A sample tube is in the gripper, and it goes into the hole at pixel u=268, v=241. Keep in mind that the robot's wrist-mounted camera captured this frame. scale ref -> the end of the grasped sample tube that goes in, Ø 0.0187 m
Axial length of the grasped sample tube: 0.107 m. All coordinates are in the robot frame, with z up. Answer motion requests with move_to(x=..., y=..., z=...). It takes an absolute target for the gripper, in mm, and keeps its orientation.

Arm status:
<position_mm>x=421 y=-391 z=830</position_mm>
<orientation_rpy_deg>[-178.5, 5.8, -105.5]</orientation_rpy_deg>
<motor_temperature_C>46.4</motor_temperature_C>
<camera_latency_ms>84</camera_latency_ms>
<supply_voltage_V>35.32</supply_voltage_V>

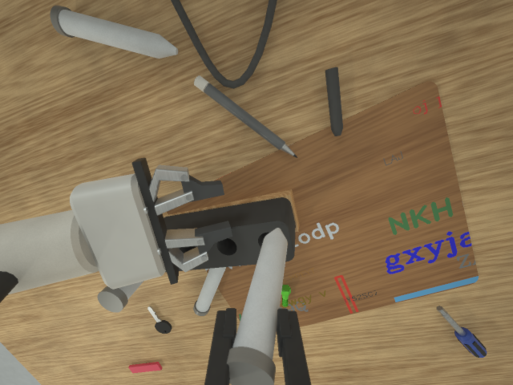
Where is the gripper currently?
x=421 y=-391 z=830

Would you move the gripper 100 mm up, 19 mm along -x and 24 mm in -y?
move_to(x=402, y=-415, z=930)
